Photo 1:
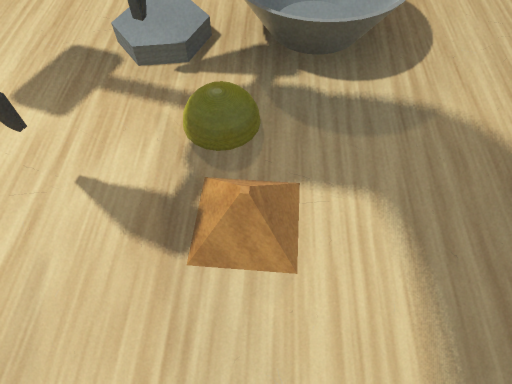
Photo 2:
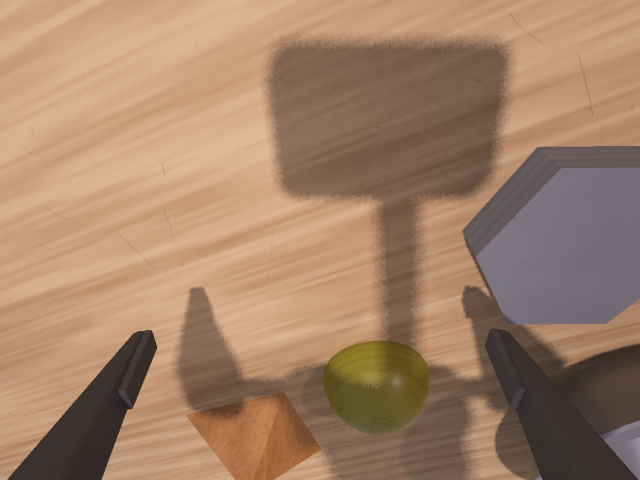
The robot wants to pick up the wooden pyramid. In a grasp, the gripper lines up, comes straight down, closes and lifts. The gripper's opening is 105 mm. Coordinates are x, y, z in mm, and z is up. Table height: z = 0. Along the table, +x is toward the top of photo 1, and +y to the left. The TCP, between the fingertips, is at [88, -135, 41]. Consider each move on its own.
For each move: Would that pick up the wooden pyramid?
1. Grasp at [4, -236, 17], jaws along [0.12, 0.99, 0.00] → No.
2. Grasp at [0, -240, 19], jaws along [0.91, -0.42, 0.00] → No.
